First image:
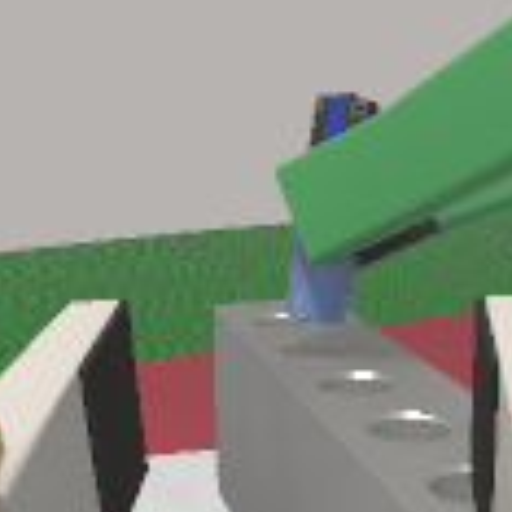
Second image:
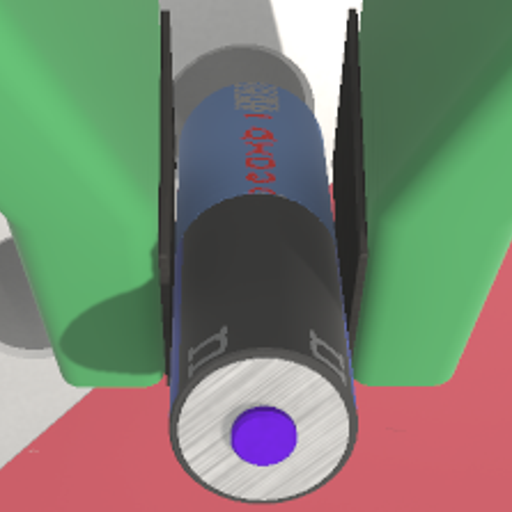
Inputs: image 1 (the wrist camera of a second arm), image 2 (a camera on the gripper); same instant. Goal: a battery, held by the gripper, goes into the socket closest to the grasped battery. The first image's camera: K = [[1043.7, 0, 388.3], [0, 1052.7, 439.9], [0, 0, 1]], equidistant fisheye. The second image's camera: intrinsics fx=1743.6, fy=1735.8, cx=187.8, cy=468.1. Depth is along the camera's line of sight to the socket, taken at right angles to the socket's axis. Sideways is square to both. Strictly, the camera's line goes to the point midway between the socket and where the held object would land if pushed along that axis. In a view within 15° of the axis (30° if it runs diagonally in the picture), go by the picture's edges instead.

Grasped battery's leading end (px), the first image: [315, 320]
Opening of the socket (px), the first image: [315, 348]
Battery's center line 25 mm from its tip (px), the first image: [331, 209]
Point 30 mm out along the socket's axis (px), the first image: [317, 216]
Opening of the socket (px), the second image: [236, 118]
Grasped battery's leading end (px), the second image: [251, 148]
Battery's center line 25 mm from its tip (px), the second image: [256, 271]
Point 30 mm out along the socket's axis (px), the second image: [301, 274]
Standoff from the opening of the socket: 6.5 mm
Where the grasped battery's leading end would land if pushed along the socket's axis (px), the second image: [238, 118]
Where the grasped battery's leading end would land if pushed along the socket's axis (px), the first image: [315, 348]
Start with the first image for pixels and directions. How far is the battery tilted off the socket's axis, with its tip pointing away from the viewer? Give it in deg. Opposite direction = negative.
-8.0
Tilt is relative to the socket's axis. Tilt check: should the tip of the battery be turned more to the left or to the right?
right
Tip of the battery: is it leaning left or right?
Left.
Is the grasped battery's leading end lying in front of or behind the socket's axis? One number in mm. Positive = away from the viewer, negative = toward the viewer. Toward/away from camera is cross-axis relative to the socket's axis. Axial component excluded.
-0.2
